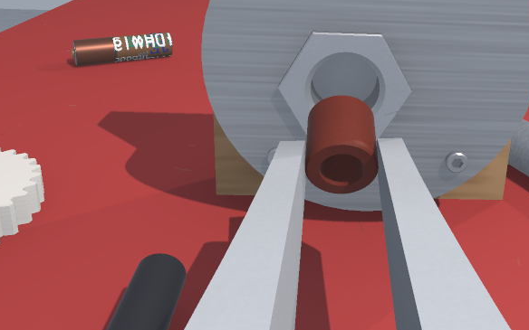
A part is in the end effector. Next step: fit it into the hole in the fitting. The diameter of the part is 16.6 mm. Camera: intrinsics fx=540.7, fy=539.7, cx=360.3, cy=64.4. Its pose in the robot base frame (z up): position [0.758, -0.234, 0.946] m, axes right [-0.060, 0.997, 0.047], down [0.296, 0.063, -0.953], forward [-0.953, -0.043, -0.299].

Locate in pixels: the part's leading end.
(341,121)
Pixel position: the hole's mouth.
(345,90)
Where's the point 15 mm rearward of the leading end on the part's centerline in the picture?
(341,164)
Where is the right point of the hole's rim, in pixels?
(380,89)
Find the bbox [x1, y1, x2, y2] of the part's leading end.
[307, 95, 373, 145]
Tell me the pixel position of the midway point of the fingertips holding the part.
(341,153)
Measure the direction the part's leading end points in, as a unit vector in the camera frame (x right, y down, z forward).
[-0.04, -0.57, 0.82]
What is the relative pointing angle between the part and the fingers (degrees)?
17°
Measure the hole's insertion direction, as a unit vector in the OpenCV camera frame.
[-0.04, -0.30, 0.95]
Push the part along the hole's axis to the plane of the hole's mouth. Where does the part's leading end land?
(340,100)
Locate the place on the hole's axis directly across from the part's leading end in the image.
(346,110)
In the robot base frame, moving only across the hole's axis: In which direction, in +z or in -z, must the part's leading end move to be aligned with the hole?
+z
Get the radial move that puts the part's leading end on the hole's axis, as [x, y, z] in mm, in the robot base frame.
[-0.1, 1.2, 2.9]
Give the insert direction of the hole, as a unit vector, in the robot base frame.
[-0.99, -0.10, 0.00]
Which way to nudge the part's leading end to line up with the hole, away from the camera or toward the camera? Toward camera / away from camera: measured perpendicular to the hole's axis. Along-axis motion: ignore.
toward
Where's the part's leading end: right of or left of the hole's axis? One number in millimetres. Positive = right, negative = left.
-1.4
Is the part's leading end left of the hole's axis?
yes
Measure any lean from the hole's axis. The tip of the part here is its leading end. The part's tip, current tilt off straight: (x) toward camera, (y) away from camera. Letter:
x
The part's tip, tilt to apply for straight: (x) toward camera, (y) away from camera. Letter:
y
